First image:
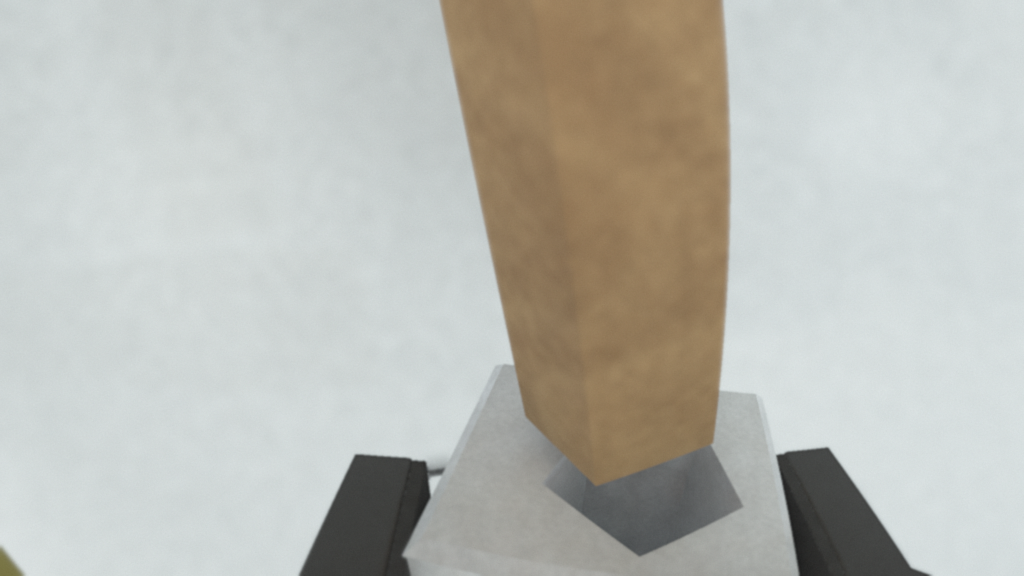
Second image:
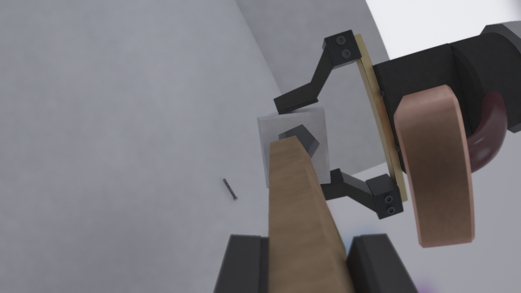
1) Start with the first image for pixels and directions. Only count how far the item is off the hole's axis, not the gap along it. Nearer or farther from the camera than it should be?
farther

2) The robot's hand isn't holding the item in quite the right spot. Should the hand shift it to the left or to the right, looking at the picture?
It should shift it to the right.

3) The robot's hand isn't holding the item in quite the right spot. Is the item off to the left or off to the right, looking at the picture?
It's off to the left.

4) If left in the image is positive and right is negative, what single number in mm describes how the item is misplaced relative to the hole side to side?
+4.3 mm

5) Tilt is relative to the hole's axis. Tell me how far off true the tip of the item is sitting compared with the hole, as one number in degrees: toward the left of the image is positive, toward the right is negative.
-8°

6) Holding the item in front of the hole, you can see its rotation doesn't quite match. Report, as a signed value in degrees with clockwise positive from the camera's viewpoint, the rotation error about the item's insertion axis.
+10 degrees

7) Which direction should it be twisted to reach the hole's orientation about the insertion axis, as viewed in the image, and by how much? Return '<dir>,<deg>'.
counterclockwise,10

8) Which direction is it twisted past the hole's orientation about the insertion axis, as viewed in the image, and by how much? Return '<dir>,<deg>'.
clockwise,10

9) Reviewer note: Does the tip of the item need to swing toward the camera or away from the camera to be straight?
The tip needs to swing 8° toward the camera.

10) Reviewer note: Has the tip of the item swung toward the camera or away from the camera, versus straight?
The tip has swung 8° away from the camera.

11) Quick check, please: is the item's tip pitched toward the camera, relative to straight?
No
